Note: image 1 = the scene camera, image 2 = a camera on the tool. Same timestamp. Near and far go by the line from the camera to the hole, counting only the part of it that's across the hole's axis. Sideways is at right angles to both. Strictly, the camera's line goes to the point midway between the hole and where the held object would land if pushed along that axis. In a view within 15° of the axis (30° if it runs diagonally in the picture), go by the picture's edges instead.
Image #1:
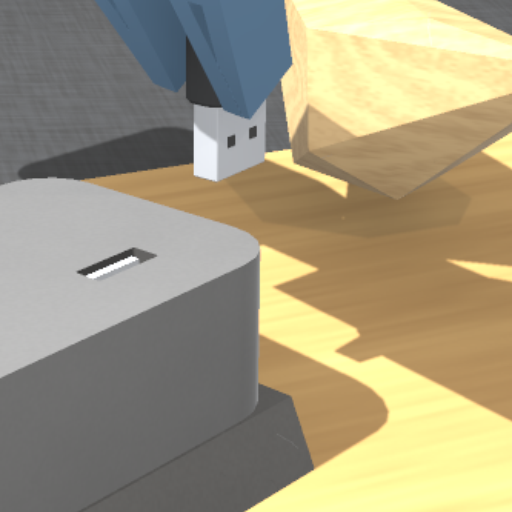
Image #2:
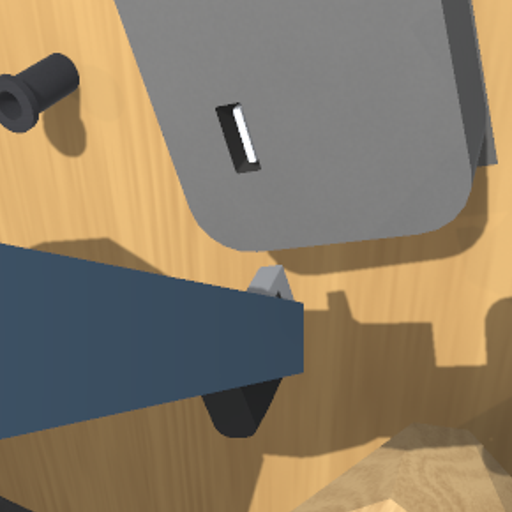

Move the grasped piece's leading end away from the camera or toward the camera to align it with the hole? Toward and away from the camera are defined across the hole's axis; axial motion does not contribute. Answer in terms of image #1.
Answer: Toward

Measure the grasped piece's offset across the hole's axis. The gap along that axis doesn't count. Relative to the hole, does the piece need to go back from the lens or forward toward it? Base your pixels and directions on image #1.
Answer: Forward toward the lens, 21.7 mm.
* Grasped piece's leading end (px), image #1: (229, 169)
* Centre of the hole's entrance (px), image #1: (117, 263)
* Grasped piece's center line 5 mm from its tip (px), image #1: (229, 138)
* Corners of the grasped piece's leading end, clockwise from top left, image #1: (192, 176), (241, 155), (265, 161), (216, 183)
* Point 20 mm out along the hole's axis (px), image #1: (114, 131)
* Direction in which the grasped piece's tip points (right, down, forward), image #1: [0.07, 0.93, 0.35]
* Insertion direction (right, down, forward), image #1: [0.07, 0.94, 0.34]
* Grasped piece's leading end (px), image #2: (280, 293)
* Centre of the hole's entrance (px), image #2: (238, 139)
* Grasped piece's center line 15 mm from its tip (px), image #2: (254, 343)
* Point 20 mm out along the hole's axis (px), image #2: (196, 193)
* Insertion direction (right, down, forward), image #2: [0.31, -0.57, 0.76]
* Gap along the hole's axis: 6.5 mm
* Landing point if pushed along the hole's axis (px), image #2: (290, 274)
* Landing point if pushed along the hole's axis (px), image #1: (229, 208)
